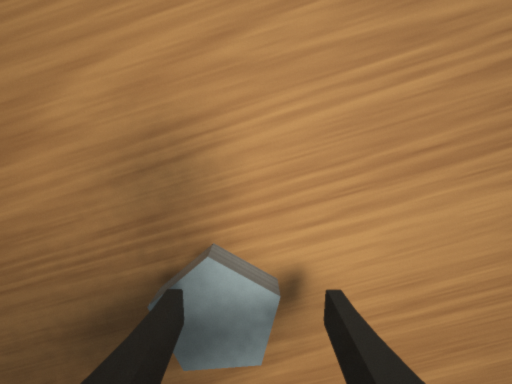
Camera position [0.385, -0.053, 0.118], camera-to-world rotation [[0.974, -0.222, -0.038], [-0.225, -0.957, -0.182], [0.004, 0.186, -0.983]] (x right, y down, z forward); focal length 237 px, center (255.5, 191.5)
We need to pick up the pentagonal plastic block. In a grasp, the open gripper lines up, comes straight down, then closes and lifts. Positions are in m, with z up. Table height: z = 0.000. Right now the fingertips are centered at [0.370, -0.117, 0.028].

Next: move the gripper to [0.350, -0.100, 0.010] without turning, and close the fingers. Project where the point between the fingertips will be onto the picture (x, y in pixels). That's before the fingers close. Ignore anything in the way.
[207, 260]

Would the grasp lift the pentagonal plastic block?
No.
